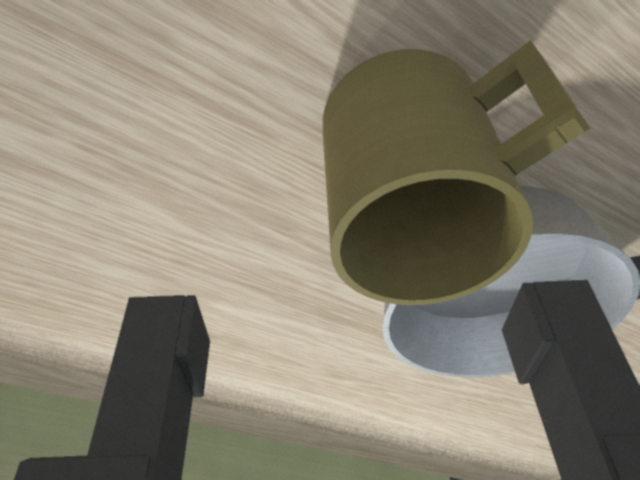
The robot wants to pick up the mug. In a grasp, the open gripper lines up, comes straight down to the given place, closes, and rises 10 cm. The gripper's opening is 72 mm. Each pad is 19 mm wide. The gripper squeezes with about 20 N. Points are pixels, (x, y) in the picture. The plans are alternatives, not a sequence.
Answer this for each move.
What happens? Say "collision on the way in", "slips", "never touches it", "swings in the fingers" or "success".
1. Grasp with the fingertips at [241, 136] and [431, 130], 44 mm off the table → collision on the way in
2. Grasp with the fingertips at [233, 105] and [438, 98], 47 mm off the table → collision on the way in
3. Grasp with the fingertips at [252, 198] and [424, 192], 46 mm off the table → success
